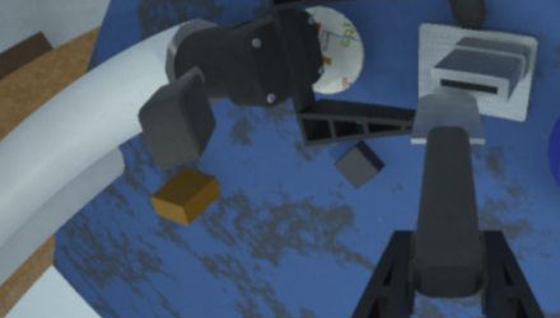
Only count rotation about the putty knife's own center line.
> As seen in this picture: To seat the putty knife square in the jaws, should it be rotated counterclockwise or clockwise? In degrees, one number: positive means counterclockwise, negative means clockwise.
1
